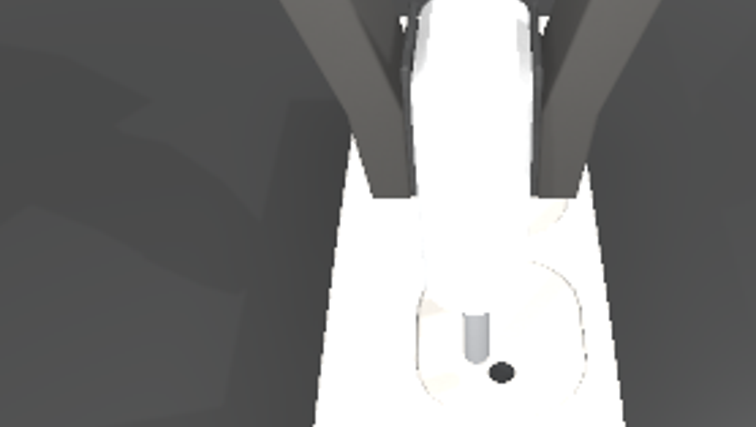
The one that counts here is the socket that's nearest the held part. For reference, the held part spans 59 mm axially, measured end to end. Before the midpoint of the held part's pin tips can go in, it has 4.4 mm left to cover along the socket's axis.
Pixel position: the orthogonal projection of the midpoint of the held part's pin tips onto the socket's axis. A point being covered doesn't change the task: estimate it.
[500, 316]
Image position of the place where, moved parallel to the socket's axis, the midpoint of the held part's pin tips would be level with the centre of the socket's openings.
[477, 331]
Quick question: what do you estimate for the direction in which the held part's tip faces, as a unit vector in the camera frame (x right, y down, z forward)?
[0.00, 0.70, 0.72]
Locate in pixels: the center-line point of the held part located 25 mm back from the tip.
[475, 214]
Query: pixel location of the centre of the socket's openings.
[500, 332]
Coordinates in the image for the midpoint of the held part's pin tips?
[477, 316]
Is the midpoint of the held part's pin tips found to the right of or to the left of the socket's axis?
left
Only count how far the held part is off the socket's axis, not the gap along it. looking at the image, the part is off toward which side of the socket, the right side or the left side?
the left side
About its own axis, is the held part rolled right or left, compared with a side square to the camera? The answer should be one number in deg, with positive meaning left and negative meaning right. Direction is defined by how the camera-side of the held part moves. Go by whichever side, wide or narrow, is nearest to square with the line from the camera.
1
